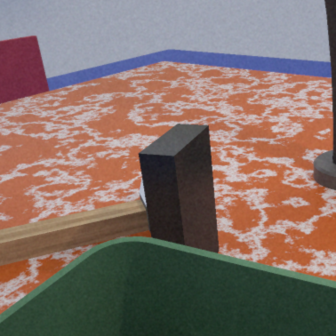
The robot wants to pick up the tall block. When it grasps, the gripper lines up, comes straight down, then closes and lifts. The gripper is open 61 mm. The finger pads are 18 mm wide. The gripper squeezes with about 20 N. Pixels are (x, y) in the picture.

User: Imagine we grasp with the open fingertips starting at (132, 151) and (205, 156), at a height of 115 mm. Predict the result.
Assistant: It's held firmly, and lifts cleanly.
